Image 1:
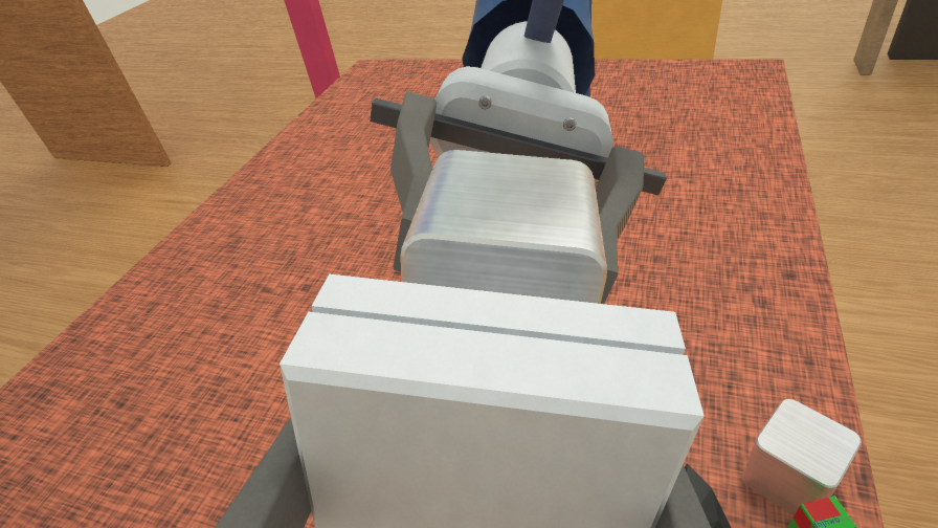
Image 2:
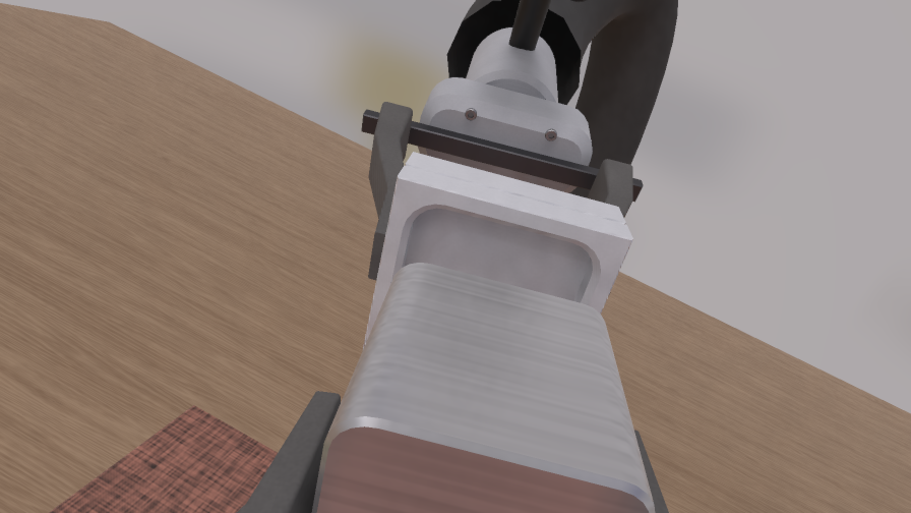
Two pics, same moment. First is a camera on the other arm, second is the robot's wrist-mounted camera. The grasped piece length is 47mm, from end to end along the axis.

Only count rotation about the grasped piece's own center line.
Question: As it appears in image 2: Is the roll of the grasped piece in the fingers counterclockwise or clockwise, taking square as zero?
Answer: Clockwise
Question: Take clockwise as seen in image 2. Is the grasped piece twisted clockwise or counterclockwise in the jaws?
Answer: Clockwise
